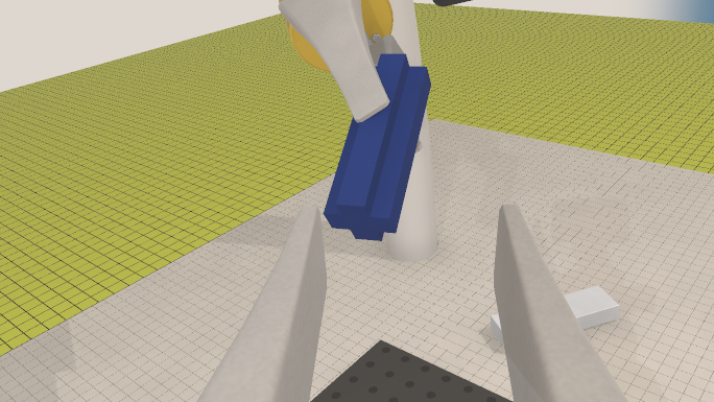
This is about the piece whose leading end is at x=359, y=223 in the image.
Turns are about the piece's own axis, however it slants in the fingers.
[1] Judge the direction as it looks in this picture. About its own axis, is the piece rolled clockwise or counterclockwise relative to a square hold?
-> clockwise
